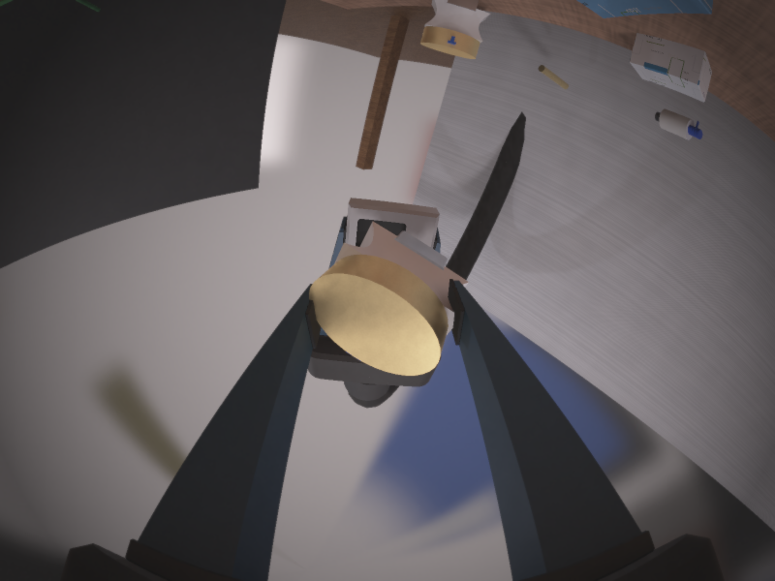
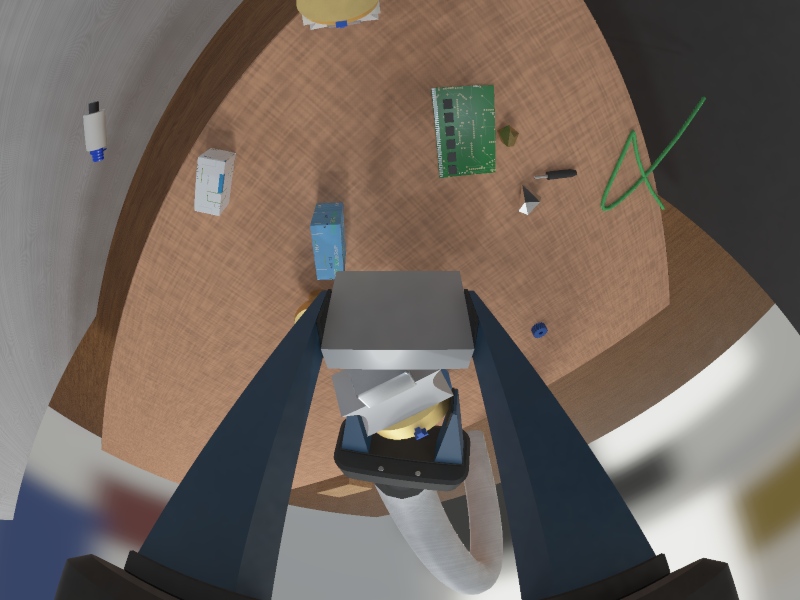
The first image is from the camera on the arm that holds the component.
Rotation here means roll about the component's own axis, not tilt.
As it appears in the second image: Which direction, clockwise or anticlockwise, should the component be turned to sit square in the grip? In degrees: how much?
Clockwise, 28 deg
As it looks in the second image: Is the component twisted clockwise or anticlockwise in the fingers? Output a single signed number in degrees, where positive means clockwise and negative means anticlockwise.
-28
